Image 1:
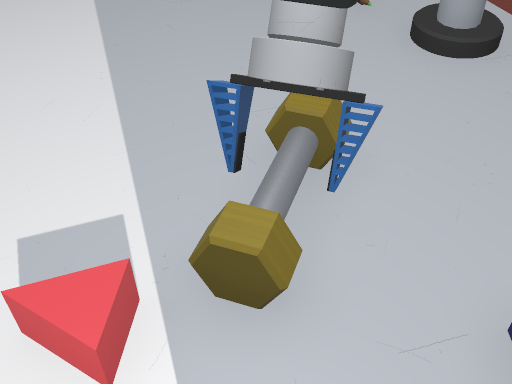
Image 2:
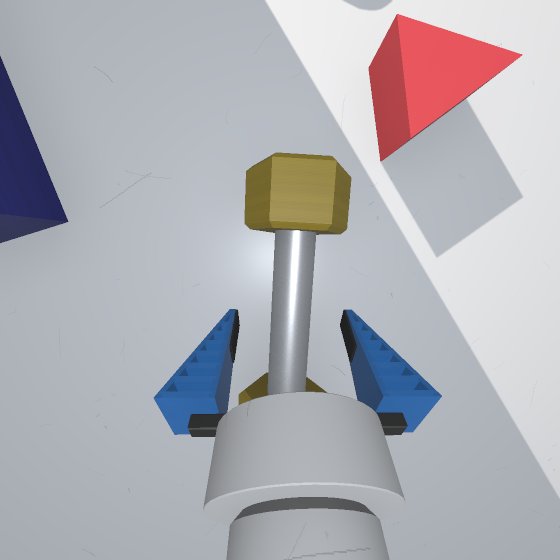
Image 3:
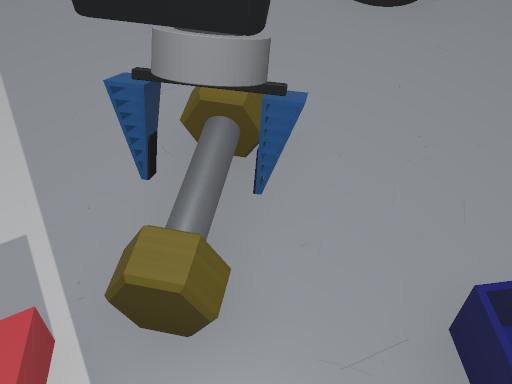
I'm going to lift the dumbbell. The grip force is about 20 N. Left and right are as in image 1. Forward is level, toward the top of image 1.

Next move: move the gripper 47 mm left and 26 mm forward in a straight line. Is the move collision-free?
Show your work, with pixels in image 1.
Path of the gripper's tip: [282, 180] to [213, 156]
Height above the table: 28 mm to 28 mm
After 19 mm, a finger hits the dumbbell at [303, 175].
Answer: No.
